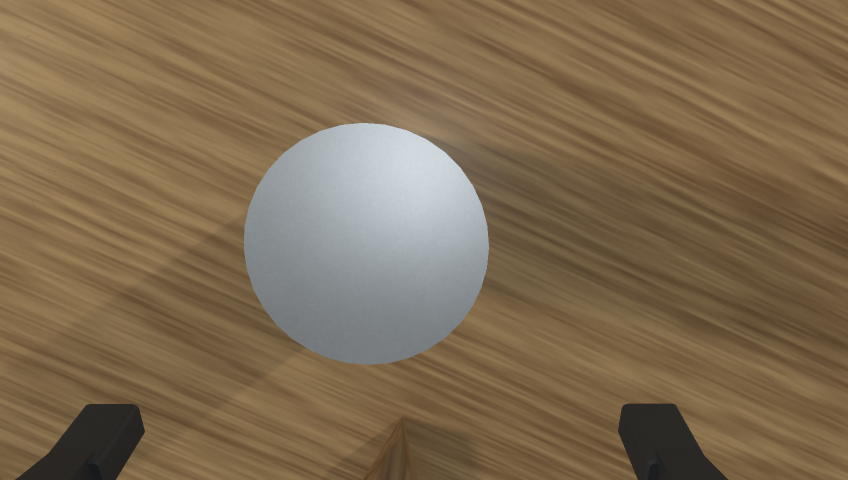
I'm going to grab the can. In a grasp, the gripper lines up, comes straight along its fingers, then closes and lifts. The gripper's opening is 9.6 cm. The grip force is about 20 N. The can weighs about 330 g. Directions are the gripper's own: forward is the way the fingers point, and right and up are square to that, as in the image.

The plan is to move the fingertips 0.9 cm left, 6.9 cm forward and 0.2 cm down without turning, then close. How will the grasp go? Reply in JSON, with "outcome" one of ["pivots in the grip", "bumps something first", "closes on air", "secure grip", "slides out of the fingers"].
{"outcome": "secure grip"}

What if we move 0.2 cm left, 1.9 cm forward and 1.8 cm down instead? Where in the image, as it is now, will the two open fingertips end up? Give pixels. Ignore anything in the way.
(184, 424) and (580, 424)

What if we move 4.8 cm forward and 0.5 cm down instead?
(221, 315) and (566, 314)

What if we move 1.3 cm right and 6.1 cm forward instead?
(277, 277) and (605, 276)

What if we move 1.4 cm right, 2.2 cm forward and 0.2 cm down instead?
(243, 360) and (650, 359)

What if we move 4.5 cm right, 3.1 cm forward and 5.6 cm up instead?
(368, 105) and (827, 103)
